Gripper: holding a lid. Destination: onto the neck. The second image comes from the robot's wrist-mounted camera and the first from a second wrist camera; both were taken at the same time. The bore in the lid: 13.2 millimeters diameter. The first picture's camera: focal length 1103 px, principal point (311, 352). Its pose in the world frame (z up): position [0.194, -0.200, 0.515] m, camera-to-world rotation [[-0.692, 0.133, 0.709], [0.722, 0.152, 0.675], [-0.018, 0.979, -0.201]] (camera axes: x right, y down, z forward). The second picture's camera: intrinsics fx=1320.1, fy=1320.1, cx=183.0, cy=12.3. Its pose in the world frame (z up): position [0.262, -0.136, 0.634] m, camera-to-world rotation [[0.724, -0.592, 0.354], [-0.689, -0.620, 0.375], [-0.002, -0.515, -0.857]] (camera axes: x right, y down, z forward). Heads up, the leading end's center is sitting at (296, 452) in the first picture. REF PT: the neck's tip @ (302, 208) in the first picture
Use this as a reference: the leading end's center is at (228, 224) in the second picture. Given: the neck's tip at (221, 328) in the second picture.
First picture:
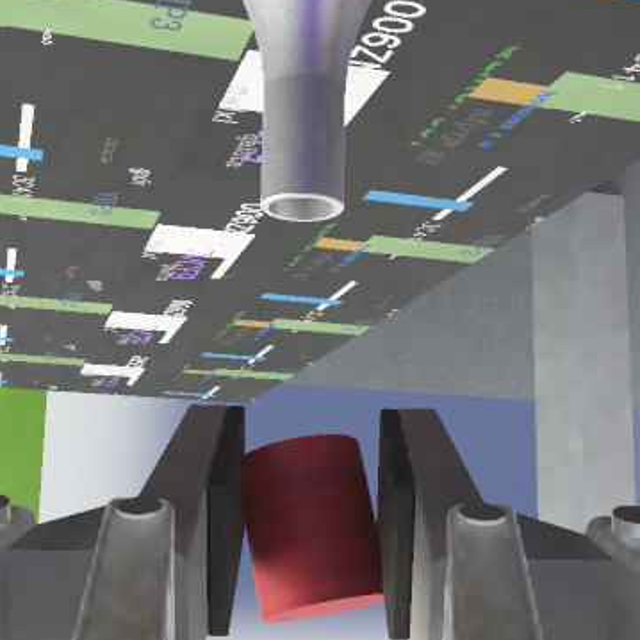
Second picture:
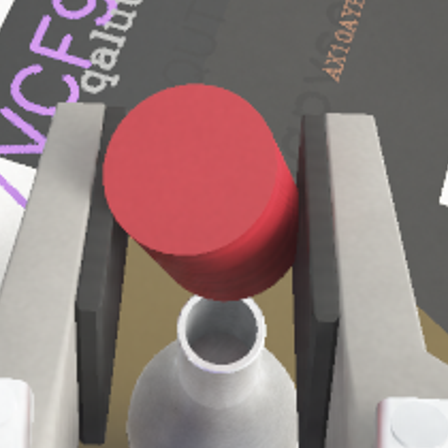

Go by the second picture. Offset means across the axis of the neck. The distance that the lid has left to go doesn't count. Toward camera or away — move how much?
0.8 mm toward the camera.
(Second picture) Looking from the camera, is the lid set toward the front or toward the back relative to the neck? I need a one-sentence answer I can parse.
It is set toward the back.
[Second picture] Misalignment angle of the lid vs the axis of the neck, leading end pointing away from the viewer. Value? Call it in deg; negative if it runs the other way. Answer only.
8
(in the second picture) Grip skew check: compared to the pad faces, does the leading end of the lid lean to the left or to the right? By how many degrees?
Right, 12°
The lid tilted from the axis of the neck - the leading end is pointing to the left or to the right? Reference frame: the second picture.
Right
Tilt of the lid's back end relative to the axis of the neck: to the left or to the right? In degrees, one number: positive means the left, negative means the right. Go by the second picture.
12
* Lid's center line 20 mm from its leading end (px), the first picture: (325, 601)
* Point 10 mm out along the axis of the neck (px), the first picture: (300, 277)
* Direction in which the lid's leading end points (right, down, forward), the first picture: [-0.19, -0.93, 0.32]
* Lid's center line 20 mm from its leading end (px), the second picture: (190, 170)
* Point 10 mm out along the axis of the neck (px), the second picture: (222, 303)
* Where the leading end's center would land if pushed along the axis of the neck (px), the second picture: (221, 322)
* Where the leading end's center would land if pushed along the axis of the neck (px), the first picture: (301, 210)
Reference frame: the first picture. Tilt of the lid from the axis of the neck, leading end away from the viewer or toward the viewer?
Away
